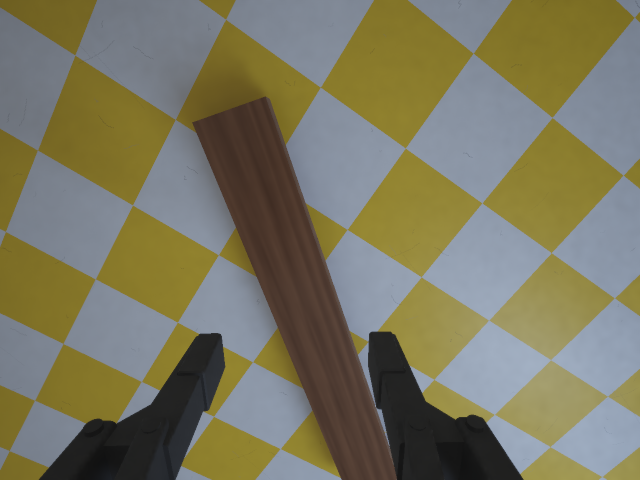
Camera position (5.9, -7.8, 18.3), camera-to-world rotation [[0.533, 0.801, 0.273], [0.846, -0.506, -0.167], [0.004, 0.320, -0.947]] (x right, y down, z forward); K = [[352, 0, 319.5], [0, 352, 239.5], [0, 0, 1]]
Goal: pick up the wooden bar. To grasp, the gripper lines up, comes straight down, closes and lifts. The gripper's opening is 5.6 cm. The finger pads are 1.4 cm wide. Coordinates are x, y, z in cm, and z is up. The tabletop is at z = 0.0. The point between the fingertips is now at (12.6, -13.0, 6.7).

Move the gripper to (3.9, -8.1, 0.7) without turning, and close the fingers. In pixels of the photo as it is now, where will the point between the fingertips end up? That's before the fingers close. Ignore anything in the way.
(288, 86)

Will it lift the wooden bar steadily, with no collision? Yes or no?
No

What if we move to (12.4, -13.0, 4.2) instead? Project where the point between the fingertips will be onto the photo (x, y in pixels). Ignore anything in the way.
(297, 313)

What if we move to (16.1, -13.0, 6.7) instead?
(342, 410)

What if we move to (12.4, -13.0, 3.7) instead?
(297, 307)
